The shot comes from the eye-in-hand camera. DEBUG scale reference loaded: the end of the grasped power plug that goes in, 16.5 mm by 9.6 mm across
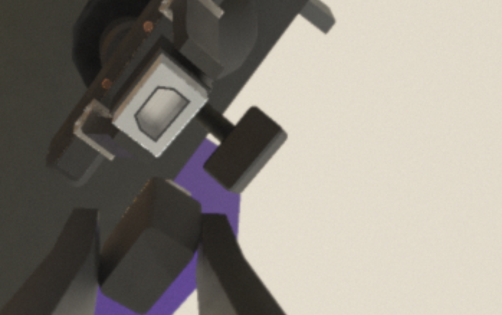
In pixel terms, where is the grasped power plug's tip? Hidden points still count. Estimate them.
(153, 208)
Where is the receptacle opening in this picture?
(159, 111)
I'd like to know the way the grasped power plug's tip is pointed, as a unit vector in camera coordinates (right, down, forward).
[0.04, -0.55, 0.84]
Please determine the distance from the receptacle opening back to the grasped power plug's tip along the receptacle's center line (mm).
69.7 mm
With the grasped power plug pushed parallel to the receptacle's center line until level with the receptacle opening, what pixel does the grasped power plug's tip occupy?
(159, 106)
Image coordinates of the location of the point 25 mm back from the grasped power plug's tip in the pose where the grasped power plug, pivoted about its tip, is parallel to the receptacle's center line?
(150, 269)
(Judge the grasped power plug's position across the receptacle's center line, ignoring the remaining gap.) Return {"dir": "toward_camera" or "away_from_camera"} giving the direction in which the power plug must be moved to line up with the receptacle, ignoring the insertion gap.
{"dir": "away_from_camera"}
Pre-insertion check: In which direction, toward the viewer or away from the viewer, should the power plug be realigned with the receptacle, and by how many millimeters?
Away from the viewer, 1.8 mm
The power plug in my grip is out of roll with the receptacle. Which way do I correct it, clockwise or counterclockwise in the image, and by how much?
Clockwise, by 5°.
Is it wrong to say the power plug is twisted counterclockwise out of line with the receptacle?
No
